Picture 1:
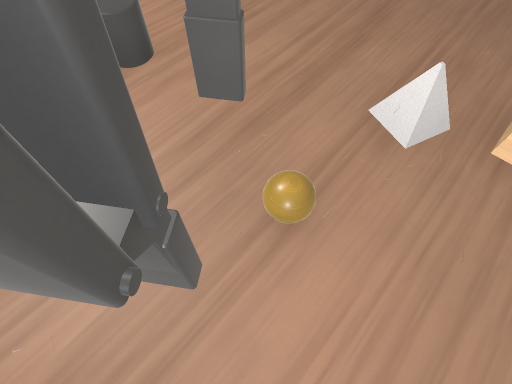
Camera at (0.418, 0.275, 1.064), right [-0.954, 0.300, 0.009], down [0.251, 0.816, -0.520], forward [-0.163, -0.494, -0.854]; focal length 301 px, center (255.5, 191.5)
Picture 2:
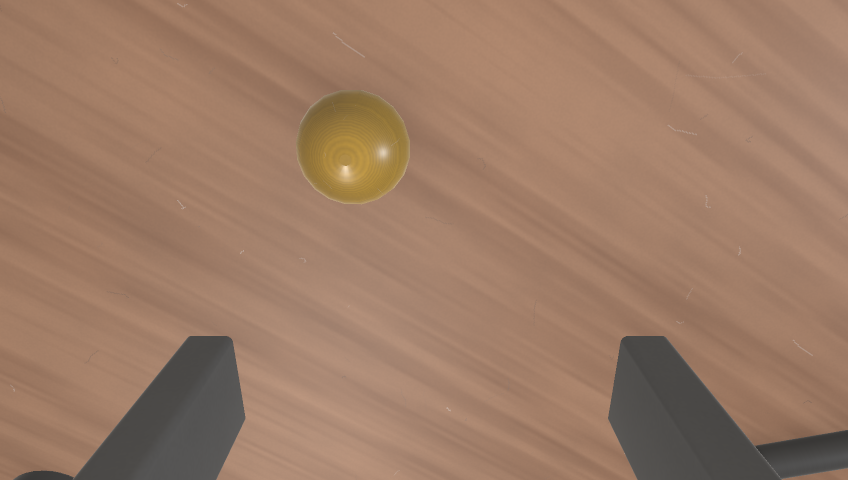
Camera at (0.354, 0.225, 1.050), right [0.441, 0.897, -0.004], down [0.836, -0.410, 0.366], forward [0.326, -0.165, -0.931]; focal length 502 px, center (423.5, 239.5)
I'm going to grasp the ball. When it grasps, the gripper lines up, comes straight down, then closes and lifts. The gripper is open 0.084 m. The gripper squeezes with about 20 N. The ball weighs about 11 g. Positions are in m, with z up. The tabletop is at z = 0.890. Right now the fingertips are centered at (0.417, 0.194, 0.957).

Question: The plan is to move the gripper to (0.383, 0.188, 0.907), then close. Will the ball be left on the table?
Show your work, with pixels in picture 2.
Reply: Open fingertips: (215, 195) and (498, 195)
Their height above the table: 0.017 m
Way in: clear.
The fingers overlap it by 0.015 m from their tips.
Width at the pads: 0.030 m
Once gripped, the pads press on it about 20° from head-on.
Weight: about 11 g
Center of mass: (353, 147), 0.010 m horizontally from the middle of where it's gripped
The pads can hold that.
Answer: No
